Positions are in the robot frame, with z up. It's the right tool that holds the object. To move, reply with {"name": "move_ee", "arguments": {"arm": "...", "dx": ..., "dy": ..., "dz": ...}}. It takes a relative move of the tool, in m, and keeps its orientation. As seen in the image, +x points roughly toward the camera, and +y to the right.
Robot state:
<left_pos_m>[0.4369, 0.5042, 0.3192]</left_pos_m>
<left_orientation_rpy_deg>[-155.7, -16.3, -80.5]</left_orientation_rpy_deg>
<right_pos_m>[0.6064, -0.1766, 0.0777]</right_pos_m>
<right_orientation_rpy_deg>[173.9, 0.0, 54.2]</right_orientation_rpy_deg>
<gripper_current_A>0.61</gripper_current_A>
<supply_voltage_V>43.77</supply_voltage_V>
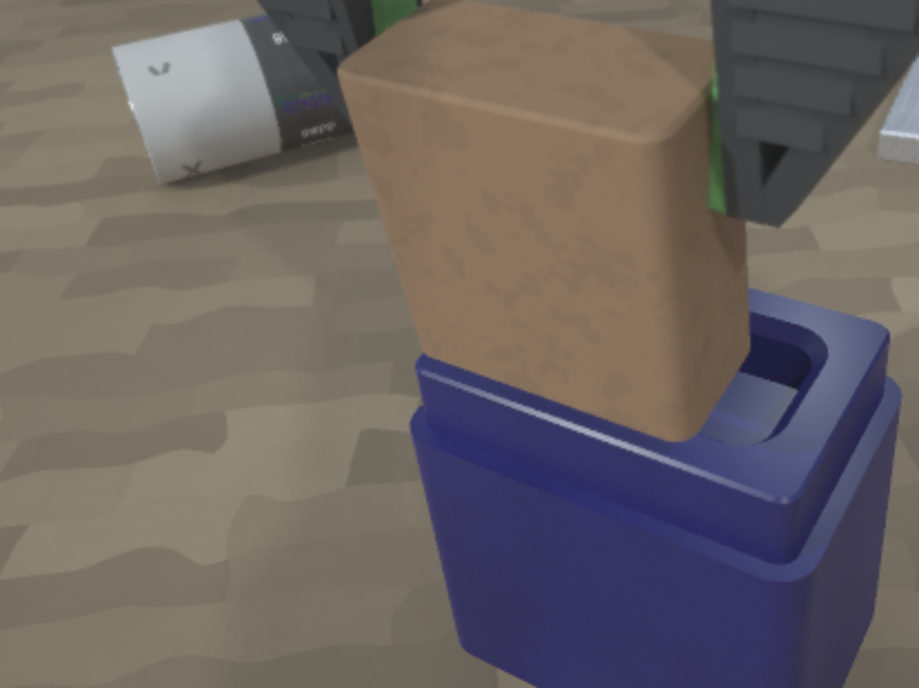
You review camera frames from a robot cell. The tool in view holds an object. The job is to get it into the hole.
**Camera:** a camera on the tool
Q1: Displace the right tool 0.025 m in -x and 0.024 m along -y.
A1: {"name": "move_ee", "arguments": {"arm": "right", "dx": -0.0250, "dy": -0.0240, "dz": 0.0000}}
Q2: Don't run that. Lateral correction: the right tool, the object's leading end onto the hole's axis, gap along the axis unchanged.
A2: {"name": "move_ee", "arguments": {"arm": "right", "dx": -0.0104, "dy": 0.0078, "dz": 0.0000}}
